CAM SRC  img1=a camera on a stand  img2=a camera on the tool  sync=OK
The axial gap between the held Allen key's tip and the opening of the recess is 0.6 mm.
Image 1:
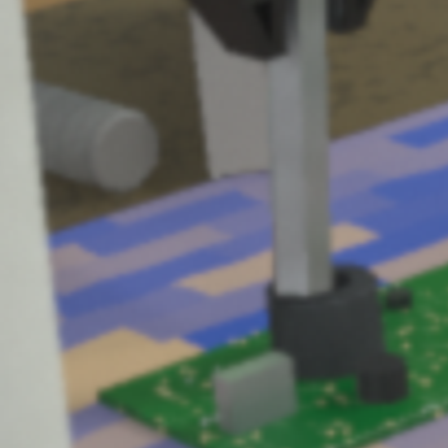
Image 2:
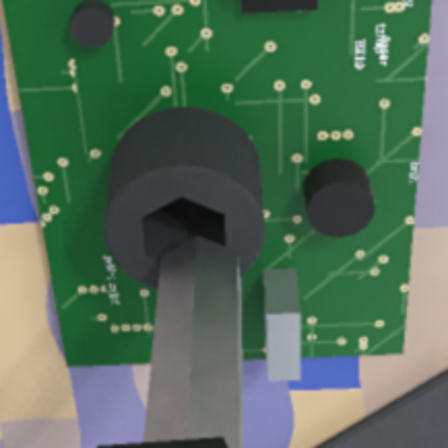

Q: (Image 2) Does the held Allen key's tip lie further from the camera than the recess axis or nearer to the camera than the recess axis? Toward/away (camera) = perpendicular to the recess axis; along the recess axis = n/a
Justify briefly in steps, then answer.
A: Image 2: tip at (201, 270), recess at (184, 235)
Image 1: tip at (303, 290), recess at (321, 282)
Let g be the gap along the axis, d the offset away from image 2's camera, and s the offset to the right in image 2
s ≈ 1.9 mm
In image 2 it looks 3.8 mm out along the axis: 0.6 g + 0.8 d - 0.01 s = 3.8
In image 1 it looks -0.8 mm out along the axis: 0.93 g - 0.18 d - 0.31 s = -0.8
Solving: g = 0.6 mm, d = 4.3 mm
So: Further
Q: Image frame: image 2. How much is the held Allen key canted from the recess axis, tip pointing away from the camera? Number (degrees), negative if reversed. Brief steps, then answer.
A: If it were straight, the held Allen key would be seen about 39° from end-on
It's seen about 33° from end-on
Its back end leans 39 - 33 = 6° nearer to the camera, so its tip points further from the camera
So: +6
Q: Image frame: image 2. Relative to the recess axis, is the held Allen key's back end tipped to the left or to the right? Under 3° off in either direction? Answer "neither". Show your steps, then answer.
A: Tip at (201, 270)
20 mm back along its center line: (197, 385)
If it were straight, that would be at (202, 402)
The difference has a component of 5.2 px to the left
At about 10.69 px/mm, that's 5.2 / 10.69 = 0.5 mm
Its back end leans asin(0.5 / 20) = 1° that way, so its tip points to the right
So: neither
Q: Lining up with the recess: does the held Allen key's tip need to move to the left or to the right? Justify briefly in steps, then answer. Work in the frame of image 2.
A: Tip at (201, 270), recess at (184, 235)
Gap along the axis ≈ 0.6 mm
Pushed straight in, it lands at (201, 266)
Its miss has a component of 17.4 px to the right
Scale that way ≈ 9.28 px/mm
Offset = 17.4 / 9.28 = 1.9 mm
So: Left
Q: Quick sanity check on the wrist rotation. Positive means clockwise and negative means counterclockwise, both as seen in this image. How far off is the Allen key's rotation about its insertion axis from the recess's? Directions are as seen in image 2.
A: -3°
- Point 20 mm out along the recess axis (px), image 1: (307, 157)
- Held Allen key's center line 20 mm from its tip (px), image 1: (299, 160)
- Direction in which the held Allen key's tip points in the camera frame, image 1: [0.03, 0.99, 0.17]
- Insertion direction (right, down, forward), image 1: [0.11, 0.96, 0.24]
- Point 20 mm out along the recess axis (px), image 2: (182, 365)
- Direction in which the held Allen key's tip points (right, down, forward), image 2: [0.03, -0.52, 0.85]
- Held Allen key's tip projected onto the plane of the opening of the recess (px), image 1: (303, 293)
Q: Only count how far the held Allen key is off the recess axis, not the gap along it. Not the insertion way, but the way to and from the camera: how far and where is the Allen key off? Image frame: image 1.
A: 3.8 mm too close to the camera
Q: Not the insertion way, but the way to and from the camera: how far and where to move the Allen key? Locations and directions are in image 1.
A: 3.8 mm farther from the camera
